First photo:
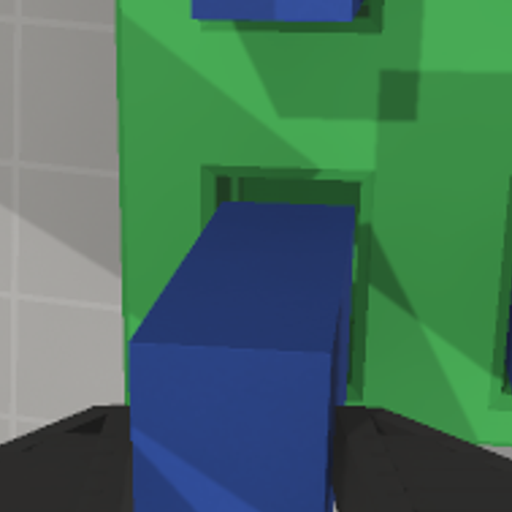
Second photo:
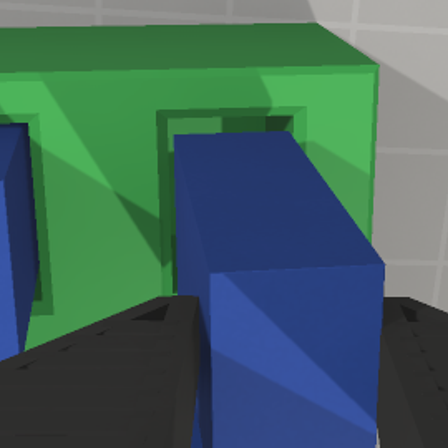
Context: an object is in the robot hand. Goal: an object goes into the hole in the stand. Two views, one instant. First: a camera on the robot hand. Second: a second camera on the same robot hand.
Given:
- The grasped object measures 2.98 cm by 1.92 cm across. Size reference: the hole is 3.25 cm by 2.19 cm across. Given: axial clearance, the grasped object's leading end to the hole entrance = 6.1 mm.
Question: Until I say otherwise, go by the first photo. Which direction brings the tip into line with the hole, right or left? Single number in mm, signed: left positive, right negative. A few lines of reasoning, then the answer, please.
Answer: Tip at (285, 302), hole at (283, 286)
Gap along the axis ≈ 6.1 mm
Pushed straight in, it lands at (289, 290)
Its miss has a component of 6.6 px right
Scale that way ≈ 6.51 px/mm
Offset = 6.6 / 6.51 = 1.0 mm
Answer: 1.0
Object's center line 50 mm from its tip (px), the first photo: (242, 441)
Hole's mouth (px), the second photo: (233, 209)
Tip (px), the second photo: (232, 217)
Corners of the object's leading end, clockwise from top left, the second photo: (173, 134), (288, 130), (286, 295), (178, 301)
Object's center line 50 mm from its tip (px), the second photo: (279, 345)
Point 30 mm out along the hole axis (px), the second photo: (257, 272)
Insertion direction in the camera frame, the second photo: [-0.15, -0.34, 0.93]
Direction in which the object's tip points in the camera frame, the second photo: [-0.15, -0.35, 0.93]
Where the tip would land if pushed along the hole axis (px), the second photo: (228, 206)

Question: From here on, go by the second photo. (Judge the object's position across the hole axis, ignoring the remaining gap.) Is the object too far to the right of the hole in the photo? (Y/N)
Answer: N

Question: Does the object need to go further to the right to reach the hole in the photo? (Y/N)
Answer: Y
